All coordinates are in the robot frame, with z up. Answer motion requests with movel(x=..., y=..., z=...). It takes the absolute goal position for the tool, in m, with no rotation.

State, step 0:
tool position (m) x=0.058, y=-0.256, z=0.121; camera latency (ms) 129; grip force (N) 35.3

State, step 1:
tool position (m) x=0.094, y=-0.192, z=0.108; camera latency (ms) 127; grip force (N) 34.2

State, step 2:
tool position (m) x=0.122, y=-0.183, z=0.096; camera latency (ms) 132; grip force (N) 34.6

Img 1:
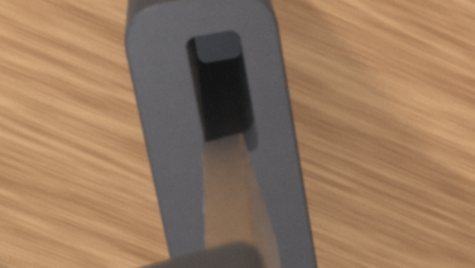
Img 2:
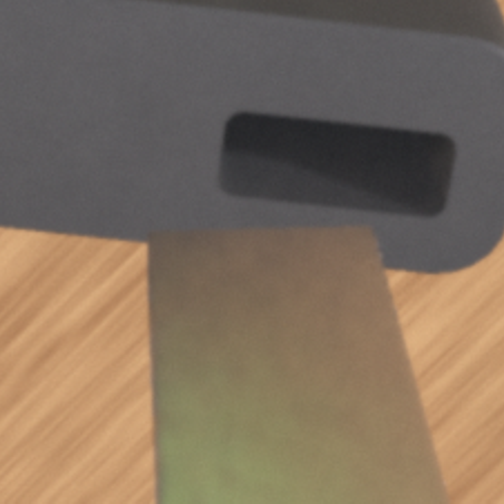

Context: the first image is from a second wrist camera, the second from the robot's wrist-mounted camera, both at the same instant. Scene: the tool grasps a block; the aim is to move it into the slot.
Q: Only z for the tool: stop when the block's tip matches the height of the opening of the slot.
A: movel(x=0.122, y=-0.183, z=0.080)
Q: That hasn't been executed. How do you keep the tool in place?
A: movel(x=0.122, y=-0.183, z=0.096)
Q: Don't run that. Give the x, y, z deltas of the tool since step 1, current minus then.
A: x=0.028, y=0.009, z=-0.012
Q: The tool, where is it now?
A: x=0.122, y=-0.183, z=0.096
